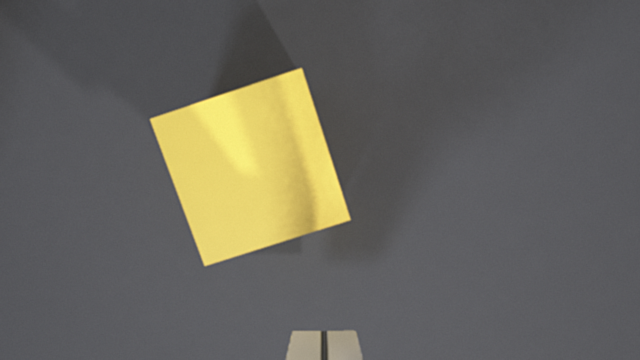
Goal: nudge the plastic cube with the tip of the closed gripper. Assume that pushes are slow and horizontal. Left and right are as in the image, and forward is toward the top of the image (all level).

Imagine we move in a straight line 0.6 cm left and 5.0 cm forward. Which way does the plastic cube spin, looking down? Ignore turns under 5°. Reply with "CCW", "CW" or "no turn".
CCW
